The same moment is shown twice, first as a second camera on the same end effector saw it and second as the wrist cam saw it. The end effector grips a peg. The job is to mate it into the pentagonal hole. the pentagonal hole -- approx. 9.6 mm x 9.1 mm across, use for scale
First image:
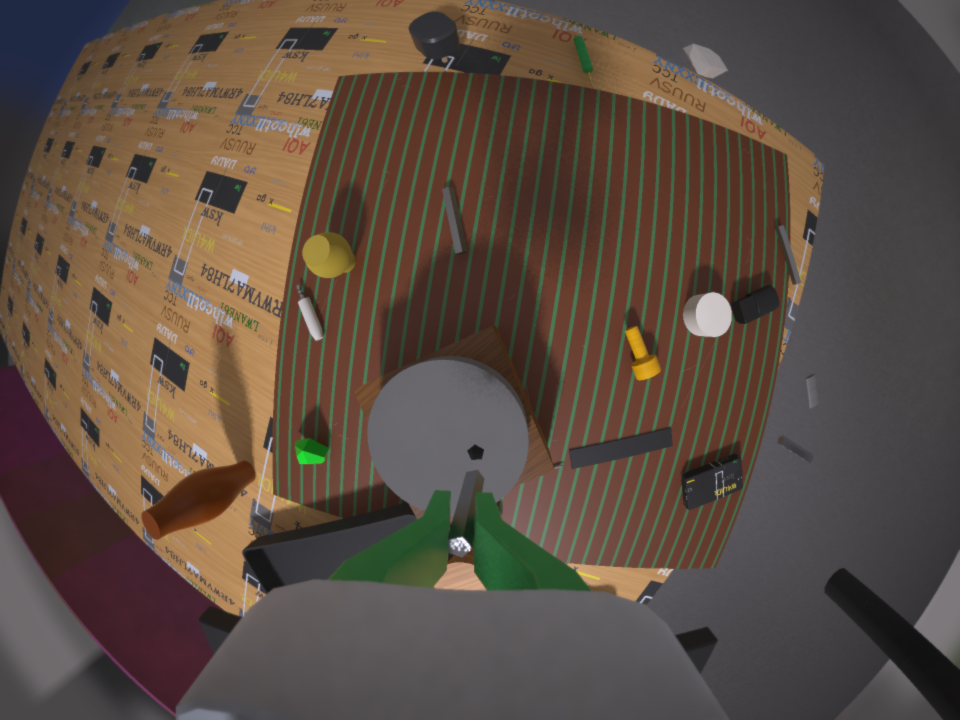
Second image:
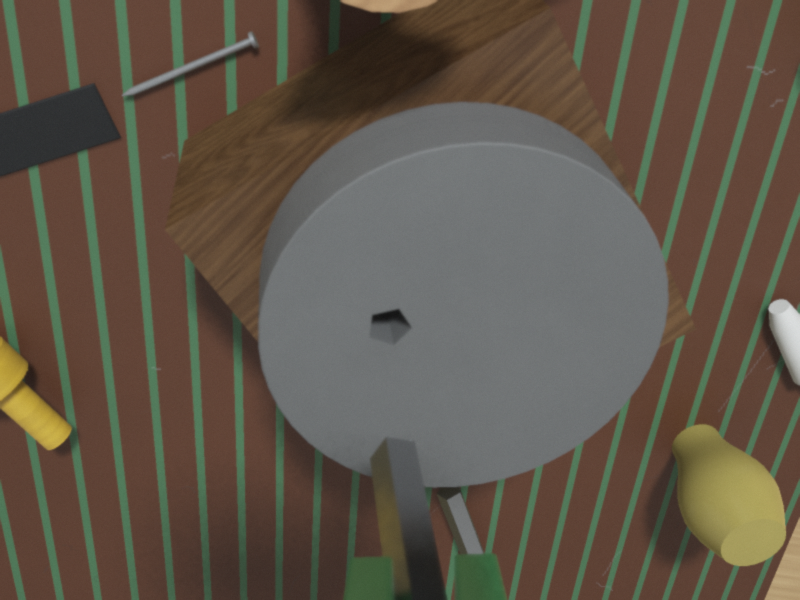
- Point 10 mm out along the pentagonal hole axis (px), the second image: (394, 354)

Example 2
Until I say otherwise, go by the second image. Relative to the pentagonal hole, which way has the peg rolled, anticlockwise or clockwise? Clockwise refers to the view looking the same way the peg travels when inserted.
Clockwise
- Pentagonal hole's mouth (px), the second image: (389, 326)
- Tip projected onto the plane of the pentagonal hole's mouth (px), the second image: (375, 333)
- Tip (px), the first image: (474, 477)
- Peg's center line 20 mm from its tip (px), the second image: (408, 531)
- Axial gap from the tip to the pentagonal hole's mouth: 38.6 mm
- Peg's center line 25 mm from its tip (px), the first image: (467, 507)

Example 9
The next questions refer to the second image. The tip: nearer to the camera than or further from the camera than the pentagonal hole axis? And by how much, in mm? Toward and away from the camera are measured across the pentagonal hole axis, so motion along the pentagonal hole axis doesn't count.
1.2 mm further
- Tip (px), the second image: (395, 455)
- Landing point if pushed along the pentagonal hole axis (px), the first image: (481, 450)

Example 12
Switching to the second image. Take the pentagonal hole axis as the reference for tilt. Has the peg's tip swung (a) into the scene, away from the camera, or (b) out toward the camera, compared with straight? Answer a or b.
a

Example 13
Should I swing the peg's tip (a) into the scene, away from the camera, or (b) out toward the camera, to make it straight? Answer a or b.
b
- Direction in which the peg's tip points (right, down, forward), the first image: [0.09, -0.17, 0.98]
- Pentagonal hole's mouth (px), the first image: (475, 452)
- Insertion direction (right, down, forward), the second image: [-0.12, -0.53, 0.84]
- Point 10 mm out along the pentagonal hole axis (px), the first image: (473, 458)

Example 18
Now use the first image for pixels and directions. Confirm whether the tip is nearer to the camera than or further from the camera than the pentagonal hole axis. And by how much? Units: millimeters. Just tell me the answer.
2.1 mm nearer
